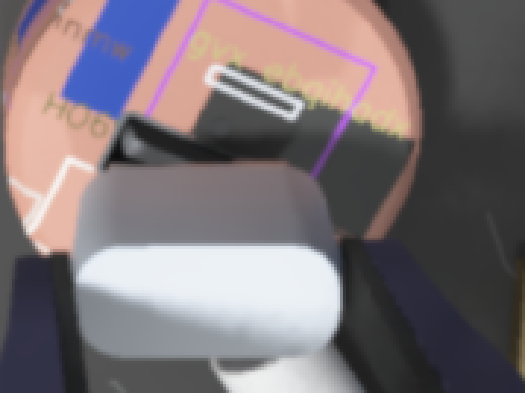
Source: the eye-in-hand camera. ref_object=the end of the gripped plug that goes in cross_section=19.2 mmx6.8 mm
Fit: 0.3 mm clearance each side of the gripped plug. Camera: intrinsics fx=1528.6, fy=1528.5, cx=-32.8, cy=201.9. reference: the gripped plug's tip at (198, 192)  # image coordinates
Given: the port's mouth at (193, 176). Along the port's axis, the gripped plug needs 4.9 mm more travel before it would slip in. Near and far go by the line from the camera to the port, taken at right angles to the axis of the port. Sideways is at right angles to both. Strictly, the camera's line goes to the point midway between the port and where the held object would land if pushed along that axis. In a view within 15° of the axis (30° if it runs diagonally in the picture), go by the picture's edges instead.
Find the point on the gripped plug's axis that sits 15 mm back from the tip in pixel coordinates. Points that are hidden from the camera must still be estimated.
(201, 244)

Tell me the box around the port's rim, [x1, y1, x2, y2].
[99, 114, 287, 236]

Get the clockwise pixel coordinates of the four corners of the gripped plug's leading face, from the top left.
(108, 164), (289, 162), (288, 221), (109, 222)

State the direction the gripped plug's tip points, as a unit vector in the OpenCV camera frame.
[0.12, -0.35, 0.93]

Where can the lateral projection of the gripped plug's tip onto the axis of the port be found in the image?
(199, 193)

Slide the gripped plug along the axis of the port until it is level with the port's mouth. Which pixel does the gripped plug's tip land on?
(192, 175)

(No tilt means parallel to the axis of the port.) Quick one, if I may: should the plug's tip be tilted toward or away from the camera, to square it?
Toward

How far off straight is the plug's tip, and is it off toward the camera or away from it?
5°, away from the camera

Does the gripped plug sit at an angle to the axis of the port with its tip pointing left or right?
right

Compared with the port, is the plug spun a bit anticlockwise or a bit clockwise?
anticlockwise

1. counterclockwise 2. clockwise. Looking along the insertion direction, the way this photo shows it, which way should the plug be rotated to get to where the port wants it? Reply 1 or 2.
2

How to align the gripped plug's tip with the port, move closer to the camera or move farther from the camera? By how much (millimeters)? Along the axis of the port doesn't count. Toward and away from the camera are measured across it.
0.1 mm farther

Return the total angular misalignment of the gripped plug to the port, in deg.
7

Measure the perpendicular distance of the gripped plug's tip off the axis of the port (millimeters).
0.2
